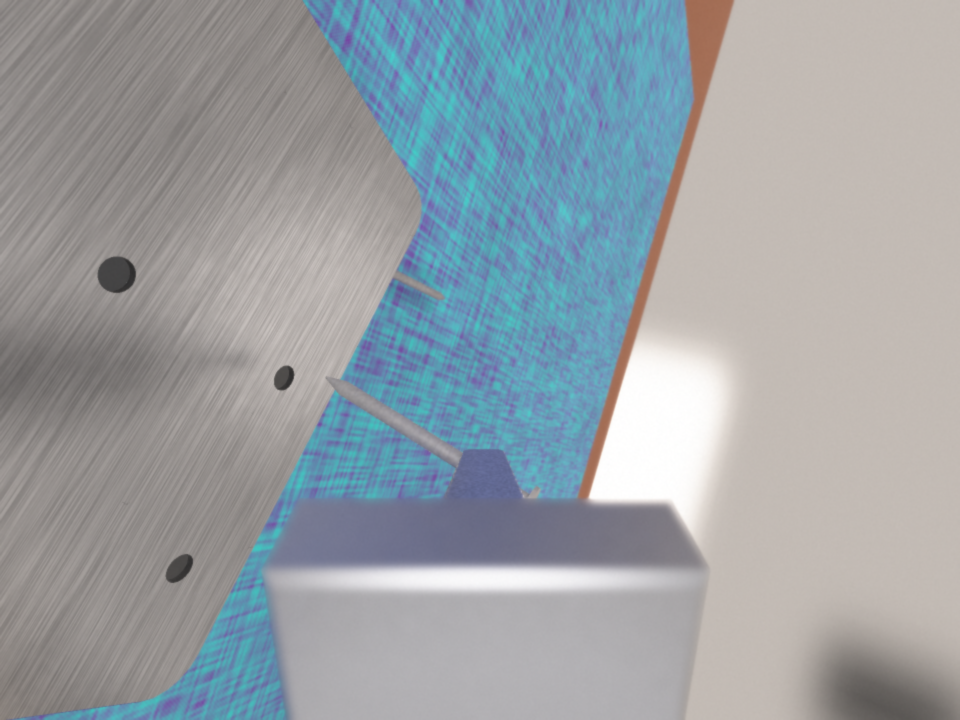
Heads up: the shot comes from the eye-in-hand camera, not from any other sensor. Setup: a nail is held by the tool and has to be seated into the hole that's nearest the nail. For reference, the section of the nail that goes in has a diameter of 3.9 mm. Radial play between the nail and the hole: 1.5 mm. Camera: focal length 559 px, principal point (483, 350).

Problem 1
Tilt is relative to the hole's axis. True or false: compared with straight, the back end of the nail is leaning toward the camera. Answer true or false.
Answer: false
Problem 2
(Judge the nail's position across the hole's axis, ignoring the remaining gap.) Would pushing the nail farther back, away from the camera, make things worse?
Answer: Yes
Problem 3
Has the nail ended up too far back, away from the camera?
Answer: Yes
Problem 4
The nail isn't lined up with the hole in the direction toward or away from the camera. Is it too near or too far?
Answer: Too far
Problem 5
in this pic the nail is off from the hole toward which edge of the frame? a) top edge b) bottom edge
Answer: a
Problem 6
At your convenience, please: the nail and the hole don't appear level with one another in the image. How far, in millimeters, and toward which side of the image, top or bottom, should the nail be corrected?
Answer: Toward the bottom, 3.8 mm
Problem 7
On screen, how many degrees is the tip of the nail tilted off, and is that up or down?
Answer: 11°, up
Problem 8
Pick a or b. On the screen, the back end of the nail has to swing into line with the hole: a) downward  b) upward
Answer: b
